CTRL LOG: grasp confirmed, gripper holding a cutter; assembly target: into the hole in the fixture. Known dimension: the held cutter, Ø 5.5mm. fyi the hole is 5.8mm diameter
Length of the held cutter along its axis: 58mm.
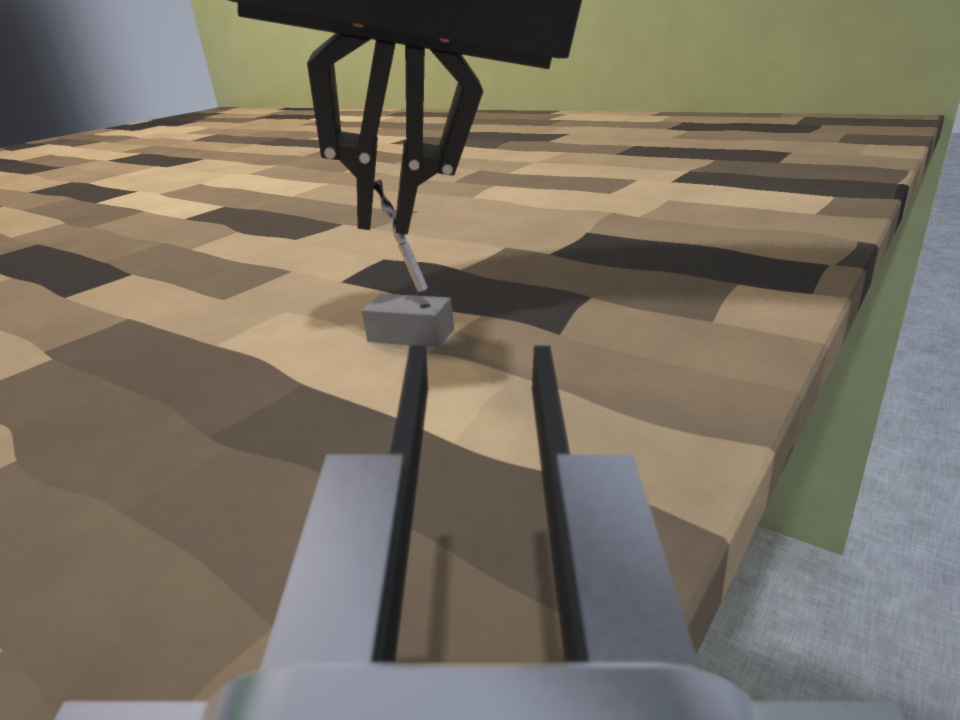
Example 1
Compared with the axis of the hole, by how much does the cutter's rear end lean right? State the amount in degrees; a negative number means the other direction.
-16
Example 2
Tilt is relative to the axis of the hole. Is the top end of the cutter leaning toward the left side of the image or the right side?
Left side
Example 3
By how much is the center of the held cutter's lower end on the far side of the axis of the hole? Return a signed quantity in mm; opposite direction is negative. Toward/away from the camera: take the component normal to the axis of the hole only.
+0.8
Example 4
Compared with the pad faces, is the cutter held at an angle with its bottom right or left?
right
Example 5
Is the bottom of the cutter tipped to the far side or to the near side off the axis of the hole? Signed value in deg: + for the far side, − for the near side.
-11
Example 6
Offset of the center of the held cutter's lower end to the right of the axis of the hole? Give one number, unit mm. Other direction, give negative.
0.0
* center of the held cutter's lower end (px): x=423, y=290
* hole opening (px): x=425, y=306
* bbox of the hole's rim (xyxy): [419, 303, 430, 308]
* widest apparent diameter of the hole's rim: 11 px
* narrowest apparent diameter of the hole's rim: 4 px
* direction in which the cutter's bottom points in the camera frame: [0.37, 0.88, 0.32]
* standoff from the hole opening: 8.5 mm
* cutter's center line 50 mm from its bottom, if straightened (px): x=409, y=192
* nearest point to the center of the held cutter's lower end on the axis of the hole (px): x=423, y=290
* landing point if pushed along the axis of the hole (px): x=425, y=305
